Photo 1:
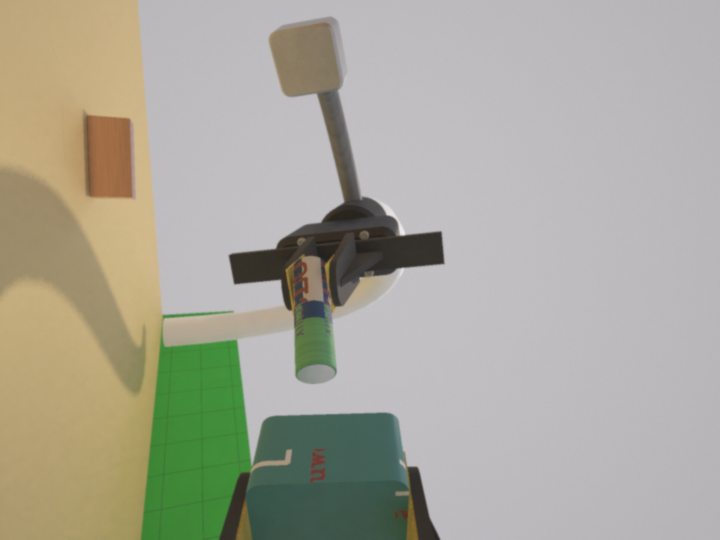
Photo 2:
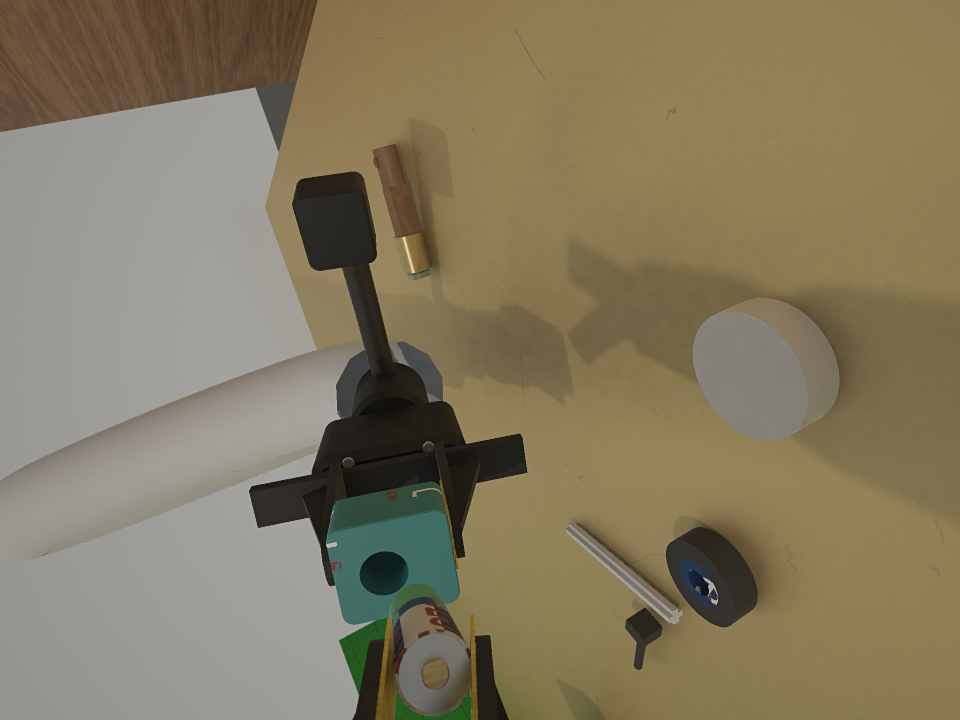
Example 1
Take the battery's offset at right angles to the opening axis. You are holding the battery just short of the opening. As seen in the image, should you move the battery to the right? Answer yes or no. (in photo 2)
No

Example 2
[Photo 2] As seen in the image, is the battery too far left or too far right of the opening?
Too far right

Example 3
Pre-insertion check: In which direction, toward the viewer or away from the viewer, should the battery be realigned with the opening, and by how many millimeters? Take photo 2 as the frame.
Away from the viewer, 6.9 mm

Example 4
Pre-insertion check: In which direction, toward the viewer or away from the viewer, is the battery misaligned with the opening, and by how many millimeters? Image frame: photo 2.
Toward the viewer, 6.9 mm

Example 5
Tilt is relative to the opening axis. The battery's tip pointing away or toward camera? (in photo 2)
away

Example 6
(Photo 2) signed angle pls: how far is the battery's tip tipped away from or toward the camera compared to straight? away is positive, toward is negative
+22.8°

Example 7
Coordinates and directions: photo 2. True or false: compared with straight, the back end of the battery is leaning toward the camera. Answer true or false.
true

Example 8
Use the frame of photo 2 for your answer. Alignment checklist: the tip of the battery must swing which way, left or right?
right

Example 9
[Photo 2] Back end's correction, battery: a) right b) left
b
